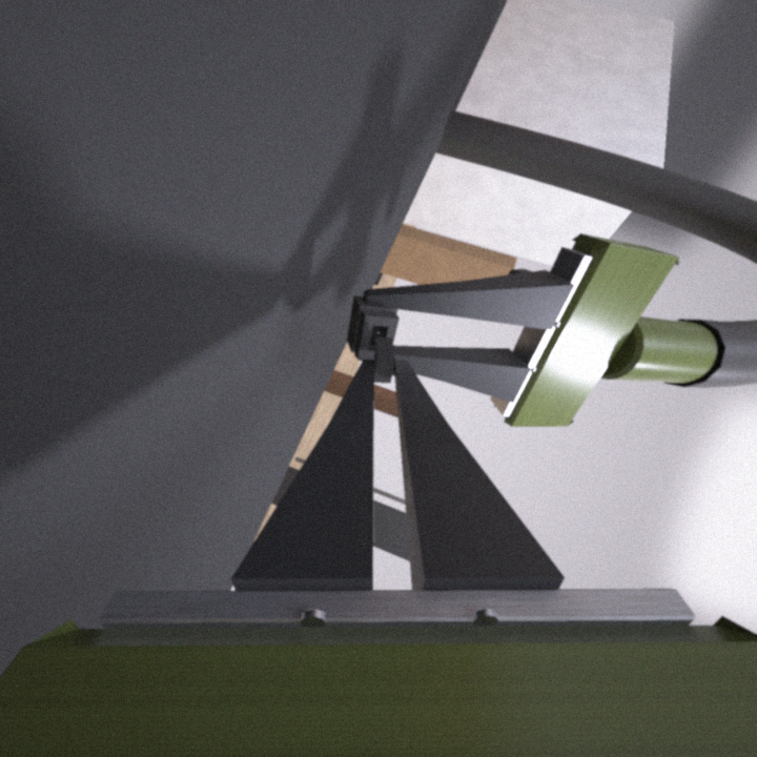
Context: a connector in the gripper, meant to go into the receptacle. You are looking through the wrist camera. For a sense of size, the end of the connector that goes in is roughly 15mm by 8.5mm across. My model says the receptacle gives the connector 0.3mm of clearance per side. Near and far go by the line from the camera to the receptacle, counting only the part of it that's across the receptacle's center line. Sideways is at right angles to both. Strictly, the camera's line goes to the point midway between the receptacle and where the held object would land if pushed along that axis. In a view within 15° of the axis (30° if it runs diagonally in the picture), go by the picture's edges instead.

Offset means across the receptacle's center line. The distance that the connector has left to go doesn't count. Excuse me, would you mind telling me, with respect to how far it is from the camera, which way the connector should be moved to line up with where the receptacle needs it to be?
Nearer the camera
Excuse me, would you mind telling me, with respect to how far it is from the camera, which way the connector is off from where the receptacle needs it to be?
Too far from the camera
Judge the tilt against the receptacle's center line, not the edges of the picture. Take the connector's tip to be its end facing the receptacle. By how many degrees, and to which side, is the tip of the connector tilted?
19.2° to the right
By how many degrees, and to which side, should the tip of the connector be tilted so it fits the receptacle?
19.2° to the left
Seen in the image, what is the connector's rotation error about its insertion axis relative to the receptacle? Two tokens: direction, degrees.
anticlockwise 8.4
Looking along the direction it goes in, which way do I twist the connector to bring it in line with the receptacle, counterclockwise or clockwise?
Twist it 8.4° clockwise.
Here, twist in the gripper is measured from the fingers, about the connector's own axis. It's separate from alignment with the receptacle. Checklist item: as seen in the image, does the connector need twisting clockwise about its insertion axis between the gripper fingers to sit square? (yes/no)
No
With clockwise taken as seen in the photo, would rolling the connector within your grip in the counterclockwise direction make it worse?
No
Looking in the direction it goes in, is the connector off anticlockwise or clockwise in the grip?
clockwise
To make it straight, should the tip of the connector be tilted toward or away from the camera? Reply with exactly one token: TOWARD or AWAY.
AWAY
